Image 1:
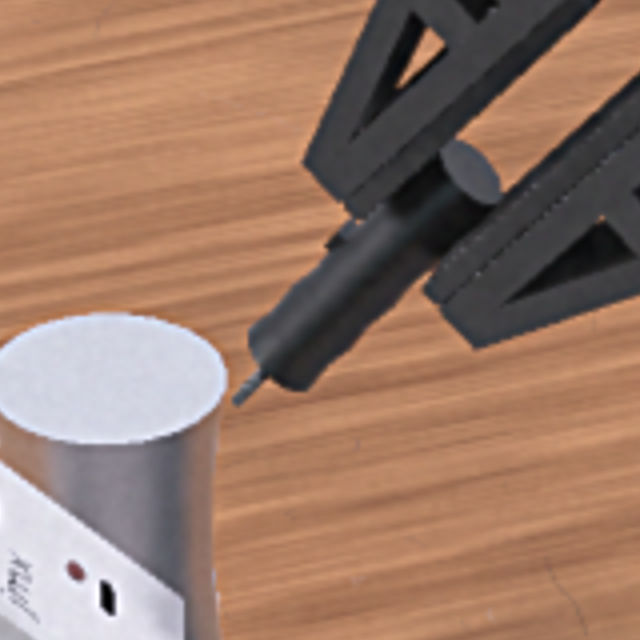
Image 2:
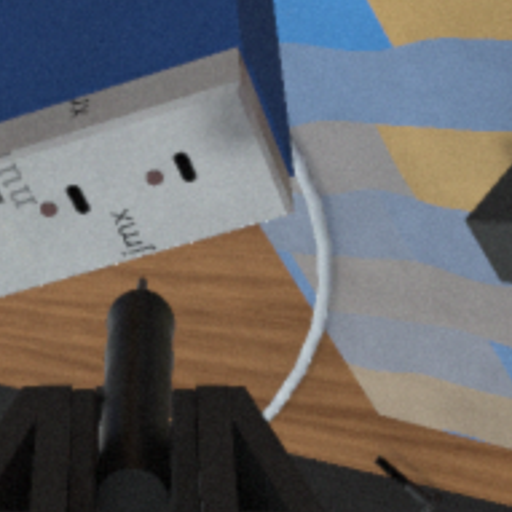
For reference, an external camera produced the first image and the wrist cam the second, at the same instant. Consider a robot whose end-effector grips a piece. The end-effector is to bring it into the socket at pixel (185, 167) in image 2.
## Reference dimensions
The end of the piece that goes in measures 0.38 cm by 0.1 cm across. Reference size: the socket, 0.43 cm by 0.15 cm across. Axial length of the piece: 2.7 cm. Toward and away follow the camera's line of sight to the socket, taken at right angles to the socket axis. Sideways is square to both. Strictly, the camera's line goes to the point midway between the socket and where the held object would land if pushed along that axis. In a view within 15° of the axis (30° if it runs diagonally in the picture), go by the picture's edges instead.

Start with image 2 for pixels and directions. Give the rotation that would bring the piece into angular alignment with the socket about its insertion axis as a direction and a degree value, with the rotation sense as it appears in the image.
anticlockwise 21 deg

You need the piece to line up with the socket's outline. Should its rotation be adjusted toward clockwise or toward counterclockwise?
It should be adjusted toward counterclockwise.

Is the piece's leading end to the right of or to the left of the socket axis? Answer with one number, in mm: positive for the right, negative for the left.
-5
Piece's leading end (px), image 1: (239, 397)
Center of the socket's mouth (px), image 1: (107, 597)
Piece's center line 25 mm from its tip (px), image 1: (451, 191)
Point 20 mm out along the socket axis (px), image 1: (274, 449)
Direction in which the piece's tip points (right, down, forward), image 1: [-0.67, 0.60, 0.44]
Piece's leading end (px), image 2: (142, 290)
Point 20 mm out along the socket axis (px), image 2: (189, 289)
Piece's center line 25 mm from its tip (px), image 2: (133, 481)
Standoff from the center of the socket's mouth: 21 mm
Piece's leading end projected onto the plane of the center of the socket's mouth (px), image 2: (141, 163)
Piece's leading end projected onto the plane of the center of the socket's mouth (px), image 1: (68, 552)
